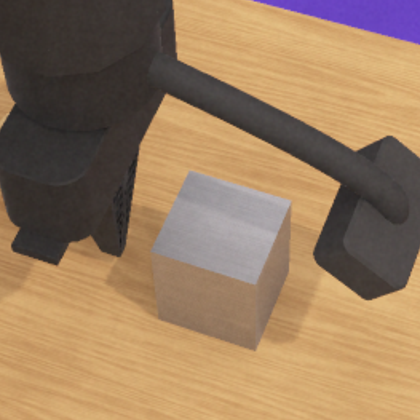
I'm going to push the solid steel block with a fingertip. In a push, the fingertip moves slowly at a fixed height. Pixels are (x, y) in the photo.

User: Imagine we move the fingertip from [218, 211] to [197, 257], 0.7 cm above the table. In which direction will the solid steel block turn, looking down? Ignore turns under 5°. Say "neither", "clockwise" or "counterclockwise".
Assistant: counterclockwise
